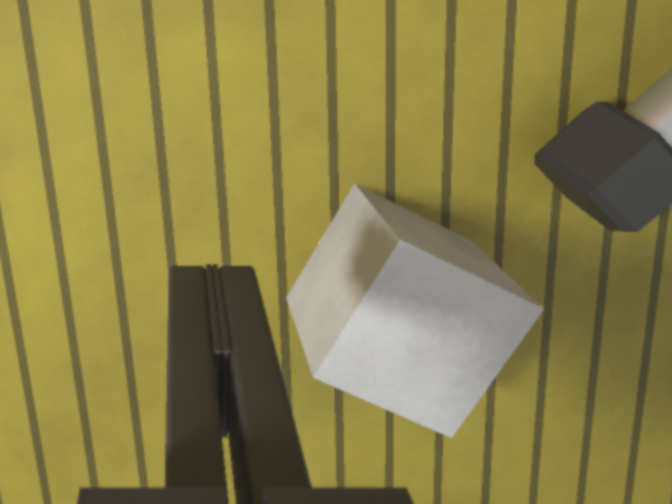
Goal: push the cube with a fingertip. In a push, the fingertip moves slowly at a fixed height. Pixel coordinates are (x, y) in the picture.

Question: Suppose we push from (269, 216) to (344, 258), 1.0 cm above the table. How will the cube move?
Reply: It slides along with almost no turn.
